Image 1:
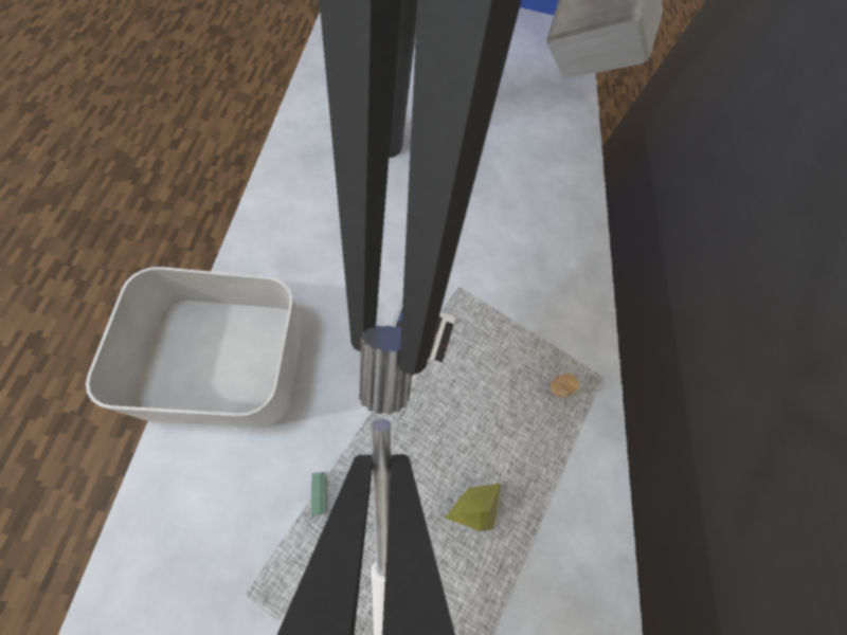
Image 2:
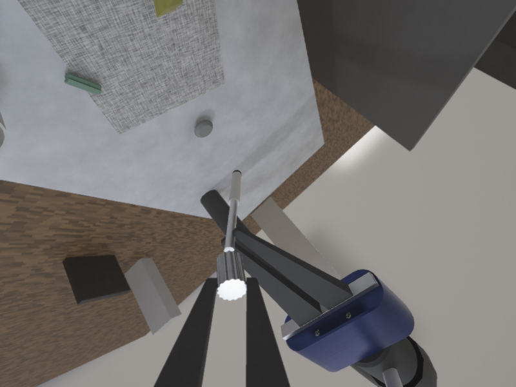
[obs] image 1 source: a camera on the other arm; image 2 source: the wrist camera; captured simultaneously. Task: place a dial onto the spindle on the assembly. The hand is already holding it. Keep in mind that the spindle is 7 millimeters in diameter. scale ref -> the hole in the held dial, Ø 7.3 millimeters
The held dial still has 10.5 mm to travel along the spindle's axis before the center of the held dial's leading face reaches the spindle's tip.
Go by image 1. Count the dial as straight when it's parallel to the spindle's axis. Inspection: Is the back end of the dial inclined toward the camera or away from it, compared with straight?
The back end is inclined 7.2° toward the camera.
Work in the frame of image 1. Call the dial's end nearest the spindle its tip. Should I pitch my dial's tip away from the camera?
No.
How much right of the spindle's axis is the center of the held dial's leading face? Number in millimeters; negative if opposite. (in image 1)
1
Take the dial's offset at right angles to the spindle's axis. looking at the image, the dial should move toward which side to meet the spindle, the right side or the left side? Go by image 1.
the left side
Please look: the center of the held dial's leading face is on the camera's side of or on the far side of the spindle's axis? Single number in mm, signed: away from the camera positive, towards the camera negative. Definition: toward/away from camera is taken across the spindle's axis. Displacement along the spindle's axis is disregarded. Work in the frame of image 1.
0
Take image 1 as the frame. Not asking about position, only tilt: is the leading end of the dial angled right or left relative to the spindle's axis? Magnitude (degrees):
left, 4.3°
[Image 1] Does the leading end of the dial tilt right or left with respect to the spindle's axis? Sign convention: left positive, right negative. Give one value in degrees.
4.3
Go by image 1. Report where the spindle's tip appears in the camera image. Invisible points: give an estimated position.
[381, 424]
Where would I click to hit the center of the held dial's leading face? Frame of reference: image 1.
[384, 397]
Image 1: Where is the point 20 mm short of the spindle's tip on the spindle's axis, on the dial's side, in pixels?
[379, 373]
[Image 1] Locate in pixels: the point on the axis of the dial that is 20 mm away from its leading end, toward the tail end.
[388, 347]
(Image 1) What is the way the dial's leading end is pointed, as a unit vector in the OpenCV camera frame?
[-0.10, 0.90, 0.42]
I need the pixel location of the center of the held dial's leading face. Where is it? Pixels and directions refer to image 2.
[229, 260]
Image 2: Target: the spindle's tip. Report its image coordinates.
[229, 250]
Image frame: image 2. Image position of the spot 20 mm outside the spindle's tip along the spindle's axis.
[227, 272]
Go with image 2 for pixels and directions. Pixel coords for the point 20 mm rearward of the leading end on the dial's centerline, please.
[231, 285]
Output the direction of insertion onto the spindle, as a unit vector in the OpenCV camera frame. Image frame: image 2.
[-0.03, -0.45, 0.89]
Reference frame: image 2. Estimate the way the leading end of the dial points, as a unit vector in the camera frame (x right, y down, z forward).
[-0.17, -0.47, 0.87]
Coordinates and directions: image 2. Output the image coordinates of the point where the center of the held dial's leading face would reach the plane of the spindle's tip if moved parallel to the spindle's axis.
[230, 249]
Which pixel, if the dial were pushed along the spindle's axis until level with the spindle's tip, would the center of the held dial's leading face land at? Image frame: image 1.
[384, 424]
